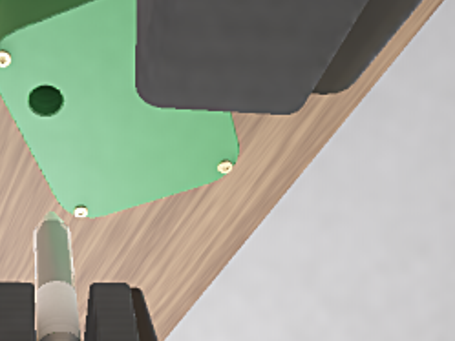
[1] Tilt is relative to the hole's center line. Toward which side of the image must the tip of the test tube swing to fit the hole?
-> Right

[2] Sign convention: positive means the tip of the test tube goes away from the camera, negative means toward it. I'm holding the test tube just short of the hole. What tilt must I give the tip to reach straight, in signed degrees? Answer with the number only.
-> -6

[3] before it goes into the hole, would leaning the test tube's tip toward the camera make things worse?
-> no

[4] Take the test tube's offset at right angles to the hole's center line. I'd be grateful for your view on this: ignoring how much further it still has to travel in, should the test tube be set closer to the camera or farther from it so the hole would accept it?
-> closer

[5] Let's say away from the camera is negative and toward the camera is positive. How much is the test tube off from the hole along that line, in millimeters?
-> -4 mm

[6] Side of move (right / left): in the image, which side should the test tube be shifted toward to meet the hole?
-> Left
